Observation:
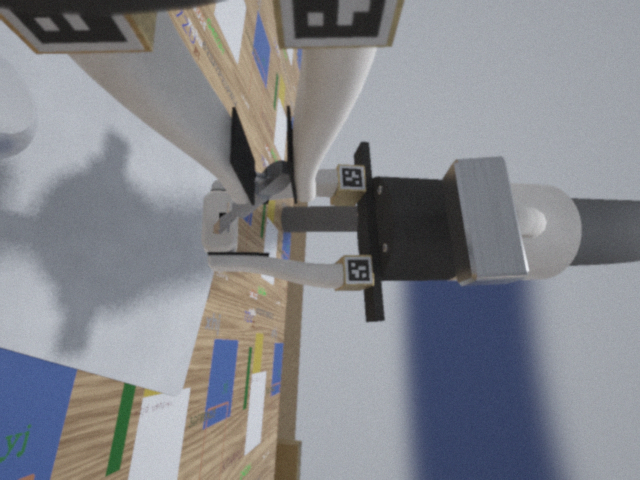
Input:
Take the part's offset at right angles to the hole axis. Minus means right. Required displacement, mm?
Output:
-4.3 mm
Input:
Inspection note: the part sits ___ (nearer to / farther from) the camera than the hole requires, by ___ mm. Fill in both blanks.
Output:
Nearer to, 6.5 mm
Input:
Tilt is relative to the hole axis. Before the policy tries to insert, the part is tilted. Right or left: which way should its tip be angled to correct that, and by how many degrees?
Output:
Right, 21.8 degrees
